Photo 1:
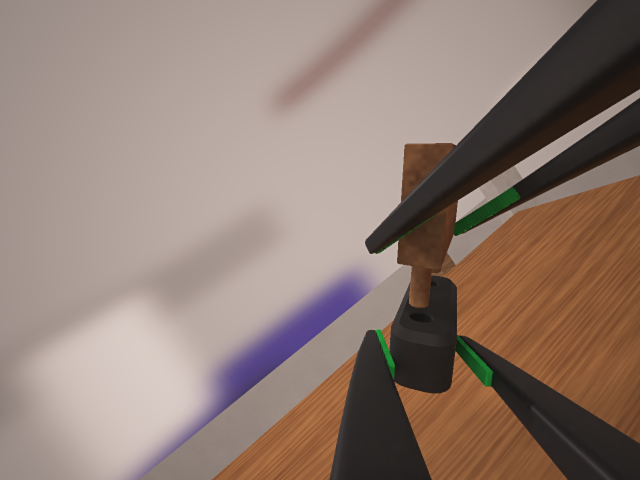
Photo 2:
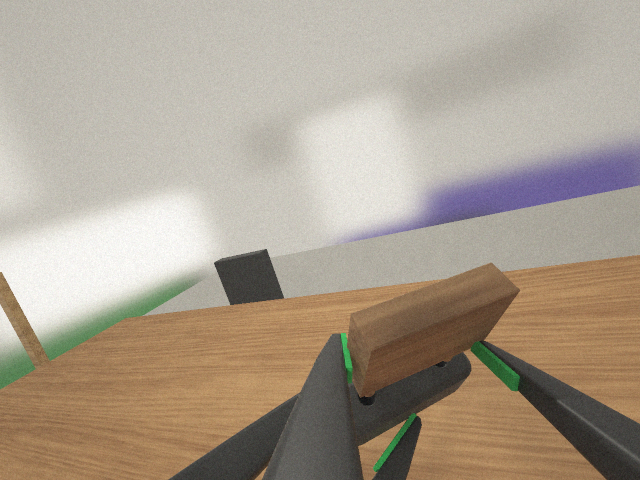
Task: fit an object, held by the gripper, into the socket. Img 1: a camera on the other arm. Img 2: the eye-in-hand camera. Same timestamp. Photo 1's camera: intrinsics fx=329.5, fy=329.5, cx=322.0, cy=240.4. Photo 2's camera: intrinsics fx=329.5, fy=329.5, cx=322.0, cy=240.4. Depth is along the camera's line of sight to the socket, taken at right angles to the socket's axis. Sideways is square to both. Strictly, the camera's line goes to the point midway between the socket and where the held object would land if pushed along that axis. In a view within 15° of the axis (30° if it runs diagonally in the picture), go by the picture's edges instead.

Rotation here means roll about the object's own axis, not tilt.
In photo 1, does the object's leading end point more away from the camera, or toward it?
away

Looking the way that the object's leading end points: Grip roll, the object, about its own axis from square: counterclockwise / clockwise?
counterclockwise
